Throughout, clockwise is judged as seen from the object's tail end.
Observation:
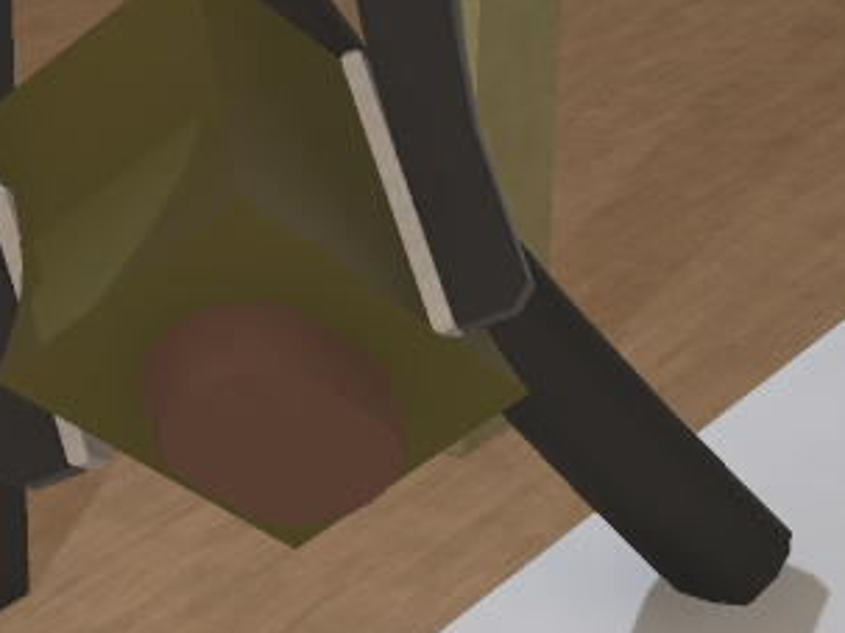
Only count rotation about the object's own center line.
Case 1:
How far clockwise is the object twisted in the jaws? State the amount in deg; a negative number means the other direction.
21
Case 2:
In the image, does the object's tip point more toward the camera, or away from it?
toward
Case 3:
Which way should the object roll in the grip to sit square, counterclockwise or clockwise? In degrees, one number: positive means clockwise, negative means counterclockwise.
-21
